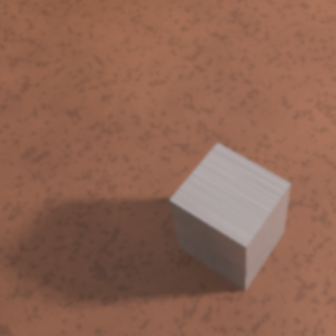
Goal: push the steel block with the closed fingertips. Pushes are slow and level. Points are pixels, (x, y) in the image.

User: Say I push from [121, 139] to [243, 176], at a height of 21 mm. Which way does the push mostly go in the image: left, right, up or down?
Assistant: right

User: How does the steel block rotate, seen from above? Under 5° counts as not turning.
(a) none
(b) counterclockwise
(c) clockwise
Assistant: c
